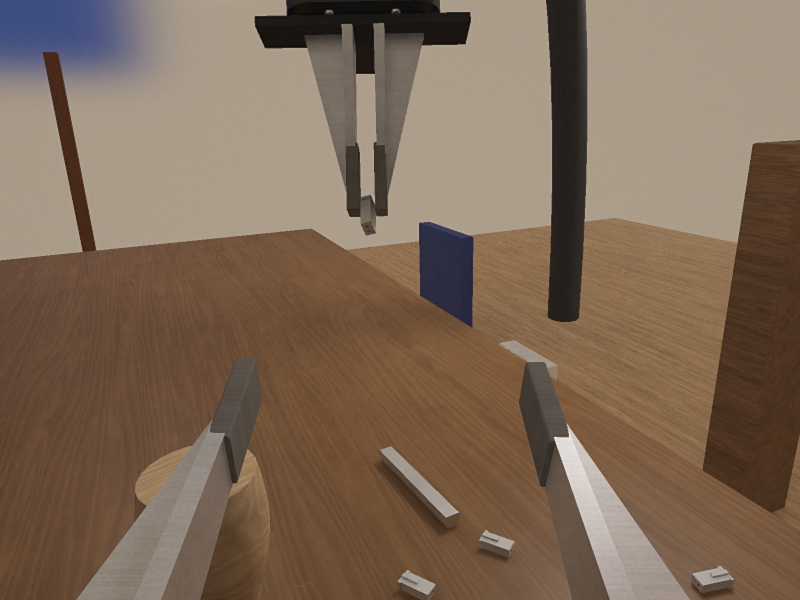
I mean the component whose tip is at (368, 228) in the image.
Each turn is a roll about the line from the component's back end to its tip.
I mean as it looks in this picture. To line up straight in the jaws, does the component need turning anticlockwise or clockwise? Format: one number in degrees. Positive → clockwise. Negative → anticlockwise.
15
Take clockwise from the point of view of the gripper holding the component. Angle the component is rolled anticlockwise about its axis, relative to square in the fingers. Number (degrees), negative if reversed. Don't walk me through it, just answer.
-15
